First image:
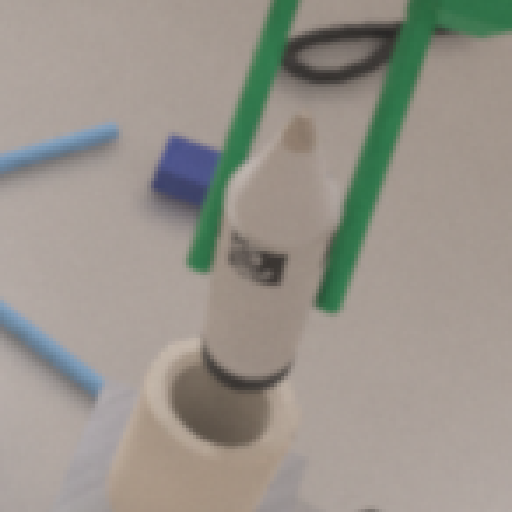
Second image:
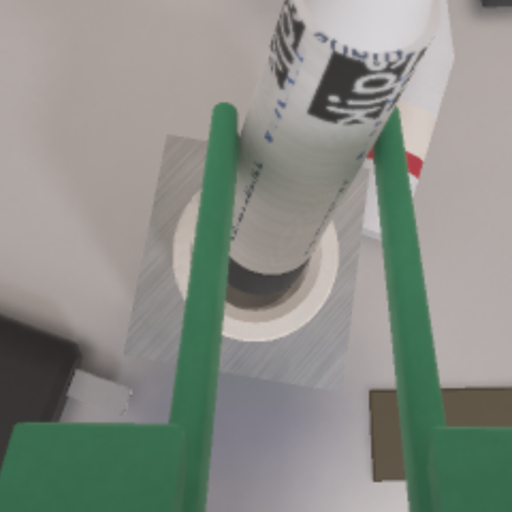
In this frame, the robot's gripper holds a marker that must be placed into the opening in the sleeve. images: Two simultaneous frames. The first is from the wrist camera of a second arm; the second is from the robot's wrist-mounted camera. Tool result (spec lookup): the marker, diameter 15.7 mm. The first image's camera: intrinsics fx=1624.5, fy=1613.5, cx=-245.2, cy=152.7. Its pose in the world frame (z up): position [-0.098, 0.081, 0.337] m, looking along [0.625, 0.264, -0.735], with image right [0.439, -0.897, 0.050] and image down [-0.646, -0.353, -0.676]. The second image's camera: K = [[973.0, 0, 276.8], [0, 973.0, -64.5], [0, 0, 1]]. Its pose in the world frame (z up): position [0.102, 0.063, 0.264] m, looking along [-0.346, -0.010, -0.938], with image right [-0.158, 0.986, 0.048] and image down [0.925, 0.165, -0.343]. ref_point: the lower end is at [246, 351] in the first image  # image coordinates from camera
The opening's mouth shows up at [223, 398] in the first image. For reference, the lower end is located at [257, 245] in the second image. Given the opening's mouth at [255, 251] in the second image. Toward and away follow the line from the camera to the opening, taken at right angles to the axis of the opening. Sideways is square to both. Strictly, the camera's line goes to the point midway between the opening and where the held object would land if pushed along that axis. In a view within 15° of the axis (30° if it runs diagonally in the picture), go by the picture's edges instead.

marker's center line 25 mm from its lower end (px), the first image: [259, 301]
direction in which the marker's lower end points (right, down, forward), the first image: [0.19, 0.43, 0.88]
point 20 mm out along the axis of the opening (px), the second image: [259, 246]
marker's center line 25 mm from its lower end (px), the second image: [289, 172]
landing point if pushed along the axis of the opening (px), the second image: [254, 249]
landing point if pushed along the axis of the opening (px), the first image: [224, 399]
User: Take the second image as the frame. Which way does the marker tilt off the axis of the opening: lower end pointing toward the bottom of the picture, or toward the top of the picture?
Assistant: down
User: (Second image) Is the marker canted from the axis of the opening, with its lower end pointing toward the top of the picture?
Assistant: no
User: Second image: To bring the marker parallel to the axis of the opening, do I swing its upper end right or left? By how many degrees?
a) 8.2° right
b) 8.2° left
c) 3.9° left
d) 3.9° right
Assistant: b
